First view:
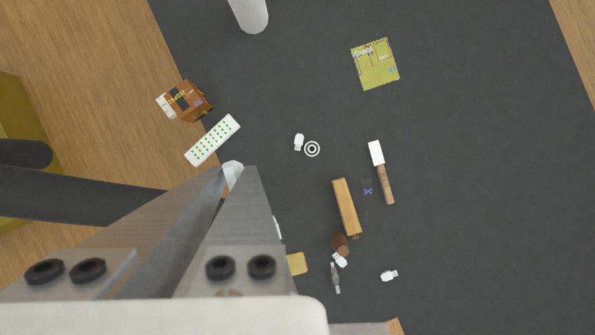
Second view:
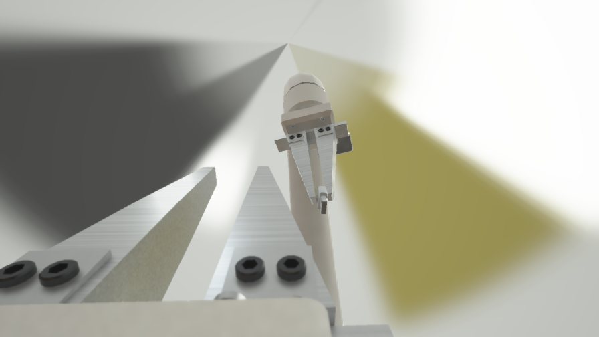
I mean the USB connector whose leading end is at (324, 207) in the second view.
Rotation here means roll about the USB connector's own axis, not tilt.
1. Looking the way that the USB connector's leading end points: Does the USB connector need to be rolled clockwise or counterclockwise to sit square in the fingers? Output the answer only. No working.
clockwise
